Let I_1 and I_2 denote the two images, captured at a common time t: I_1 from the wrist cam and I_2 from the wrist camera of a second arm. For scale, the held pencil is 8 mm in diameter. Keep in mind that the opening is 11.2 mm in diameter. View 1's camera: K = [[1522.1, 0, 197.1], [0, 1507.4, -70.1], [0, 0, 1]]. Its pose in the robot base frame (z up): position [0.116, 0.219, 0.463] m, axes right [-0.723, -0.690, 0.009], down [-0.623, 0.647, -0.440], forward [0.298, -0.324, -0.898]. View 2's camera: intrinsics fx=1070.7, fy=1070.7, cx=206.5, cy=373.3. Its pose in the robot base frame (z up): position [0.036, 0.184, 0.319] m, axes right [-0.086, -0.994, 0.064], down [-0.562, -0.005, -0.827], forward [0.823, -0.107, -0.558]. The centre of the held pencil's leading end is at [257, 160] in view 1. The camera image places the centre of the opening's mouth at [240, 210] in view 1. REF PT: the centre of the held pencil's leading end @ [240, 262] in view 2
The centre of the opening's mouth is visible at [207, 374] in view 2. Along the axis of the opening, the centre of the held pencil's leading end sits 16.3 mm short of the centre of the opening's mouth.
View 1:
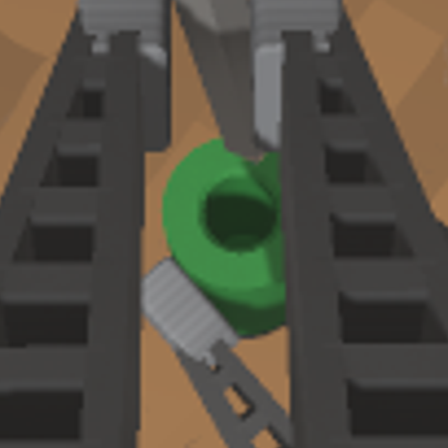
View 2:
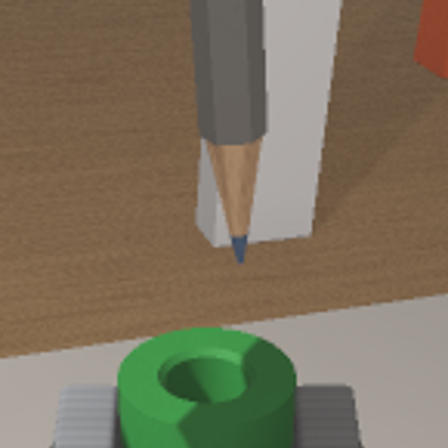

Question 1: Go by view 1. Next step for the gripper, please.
Swing the held pencil's tail end 4° to the right, pivoting on its leading end. Move the held pencil 2.7 mm to the left and 3.3 mm toward the bottom of the picture. Then push it straight in.
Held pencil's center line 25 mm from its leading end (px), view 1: [244, 114]
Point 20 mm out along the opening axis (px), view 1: [238, 176]
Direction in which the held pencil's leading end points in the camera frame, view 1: [0.10, 0.37, 0.92]
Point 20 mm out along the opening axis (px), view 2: [207, 238]
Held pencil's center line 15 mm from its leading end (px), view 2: [234, 147]
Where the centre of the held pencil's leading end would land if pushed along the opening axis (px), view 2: [238, 371]
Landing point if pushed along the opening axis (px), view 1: [257, 188]
